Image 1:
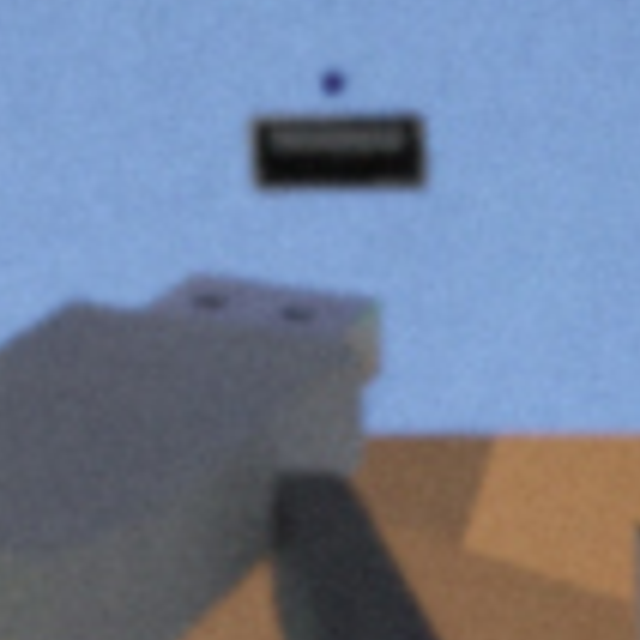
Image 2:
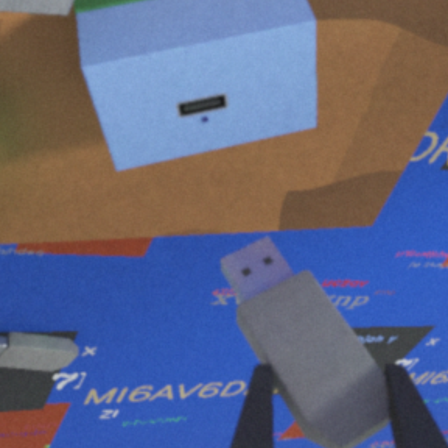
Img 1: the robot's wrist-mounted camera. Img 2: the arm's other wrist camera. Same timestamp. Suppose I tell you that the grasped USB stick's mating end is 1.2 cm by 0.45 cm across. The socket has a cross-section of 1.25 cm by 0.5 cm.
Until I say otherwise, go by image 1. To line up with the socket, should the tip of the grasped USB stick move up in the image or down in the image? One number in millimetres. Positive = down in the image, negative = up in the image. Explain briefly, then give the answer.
Tip at [287, 321], socket at [337, 152]
Gap along the axis ≈ 46.0 mm
Pushed straight in, it lands at [320, 149]
Its miss has a component of 1.9 px up in the image
Scale that way ≈ 13.3 px/mm
Offset = 1.9 / 13.3 = 0.1 mm
Answer: 0.1

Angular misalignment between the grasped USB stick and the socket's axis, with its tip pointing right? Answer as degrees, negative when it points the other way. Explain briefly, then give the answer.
Tip at [287, 321]
30 mm back along its center line: [80, 482]
If it were straight, that would be at [253, 493]
The difference has a component of 176.0 px left
At about 20.36 px/mm, that's 176.0 / 20.36 = 8.6 mm
Its rear end leans asin(8.6 / 30) = 17° that way, so its tip points right
Answer: 17
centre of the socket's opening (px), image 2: [202, 105]
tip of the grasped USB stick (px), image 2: [244, 252]
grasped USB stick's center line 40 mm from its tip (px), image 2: [349, 412]
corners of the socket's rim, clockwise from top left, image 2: [177, 103], [224, 93], [226, 107], [180, 116]
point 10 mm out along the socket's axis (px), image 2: [209, 133]
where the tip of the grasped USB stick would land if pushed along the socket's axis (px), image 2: [207, 105]

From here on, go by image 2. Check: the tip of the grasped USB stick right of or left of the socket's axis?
right

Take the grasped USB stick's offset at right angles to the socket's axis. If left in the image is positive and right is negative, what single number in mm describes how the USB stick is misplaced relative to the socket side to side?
-1.2 mm
